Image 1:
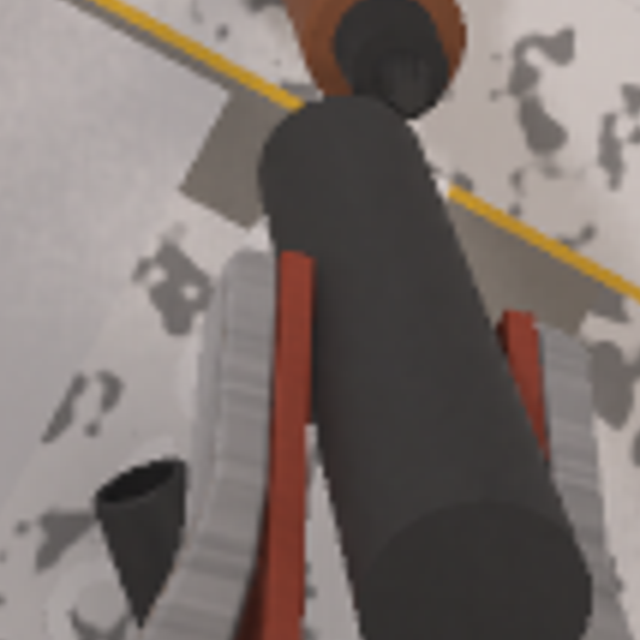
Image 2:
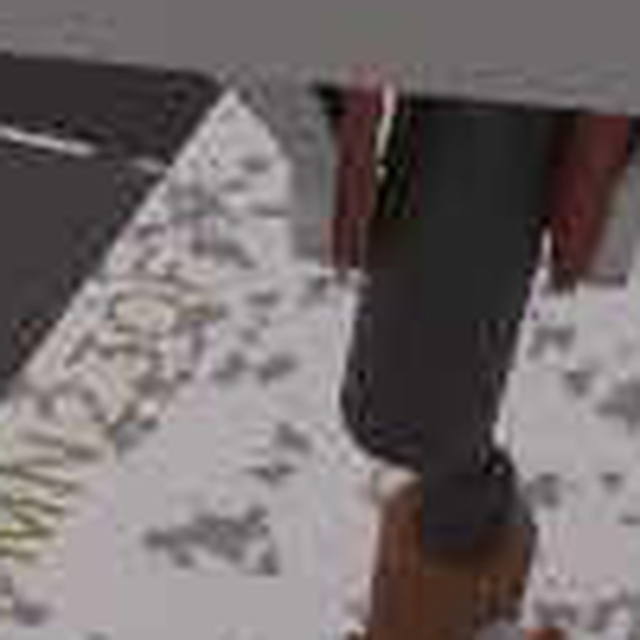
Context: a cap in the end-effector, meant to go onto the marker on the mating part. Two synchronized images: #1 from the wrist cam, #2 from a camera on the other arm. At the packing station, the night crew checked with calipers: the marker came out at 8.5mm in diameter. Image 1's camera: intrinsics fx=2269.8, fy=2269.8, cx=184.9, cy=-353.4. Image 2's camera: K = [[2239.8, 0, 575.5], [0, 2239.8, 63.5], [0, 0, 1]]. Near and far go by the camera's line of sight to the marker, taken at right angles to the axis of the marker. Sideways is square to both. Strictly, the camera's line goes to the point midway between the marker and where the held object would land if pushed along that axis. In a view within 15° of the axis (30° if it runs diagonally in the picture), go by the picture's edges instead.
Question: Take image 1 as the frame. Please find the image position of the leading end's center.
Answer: [340, 170]

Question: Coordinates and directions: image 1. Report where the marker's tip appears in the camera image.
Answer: [410, 96]

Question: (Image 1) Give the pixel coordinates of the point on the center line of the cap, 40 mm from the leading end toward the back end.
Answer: [445, 508]

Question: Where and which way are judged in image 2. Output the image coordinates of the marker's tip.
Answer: [477, 435]

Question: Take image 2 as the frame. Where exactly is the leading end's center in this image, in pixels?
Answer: [418, 407]

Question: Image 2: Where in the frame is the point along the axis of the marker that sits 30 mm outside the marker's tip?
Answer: [528, 171]

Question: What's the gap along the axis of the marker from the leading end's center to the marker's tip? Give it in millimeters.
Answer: 7.8 mm

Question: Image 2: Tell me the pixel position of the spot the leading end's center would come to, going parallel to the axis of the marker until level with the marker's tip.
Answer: [408, 470]

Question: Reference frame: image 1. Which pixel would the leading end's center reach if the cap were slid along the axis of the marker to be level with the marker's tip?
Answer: [326, 130]

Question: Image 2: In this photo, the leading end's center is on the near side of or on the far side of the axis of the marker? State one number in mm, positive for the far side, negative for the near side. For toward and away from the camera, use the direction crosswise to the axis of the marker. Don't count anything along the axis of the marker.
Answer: -4.6

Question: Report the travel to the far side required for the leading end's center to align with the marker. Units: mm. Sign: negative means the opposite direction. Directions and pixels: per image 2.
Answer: 4.6

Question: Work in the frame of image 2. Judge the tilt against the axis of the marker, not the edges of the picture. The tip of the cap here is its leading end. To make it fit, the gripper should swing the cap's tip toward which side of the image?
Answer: Right

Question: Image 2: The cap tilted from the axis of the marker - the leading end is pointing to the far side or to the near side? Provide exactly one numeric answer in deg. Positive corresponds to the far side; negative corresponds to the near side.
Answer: 4

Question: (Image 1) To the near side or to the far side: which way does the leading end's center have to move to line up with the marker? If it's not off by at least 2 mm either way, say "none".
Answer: none
